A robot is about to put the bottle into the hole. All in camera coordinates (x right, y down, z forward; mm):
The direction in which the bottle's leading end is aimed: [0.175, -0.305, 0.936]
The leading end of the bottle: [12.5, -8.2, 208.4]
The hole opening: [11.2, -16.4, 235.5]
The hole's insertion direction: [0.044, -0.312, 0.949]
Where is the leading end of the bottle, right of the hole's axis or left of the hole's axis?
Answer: right

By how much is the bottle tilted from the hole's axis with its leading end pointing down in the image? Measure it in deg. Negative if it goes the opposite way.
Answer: 0

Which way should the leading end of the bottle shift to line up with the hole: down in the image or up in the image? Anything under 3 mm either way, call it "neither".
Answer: neither

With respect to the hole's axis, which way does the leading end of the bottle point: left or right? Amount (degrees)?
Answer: 8 degrees right
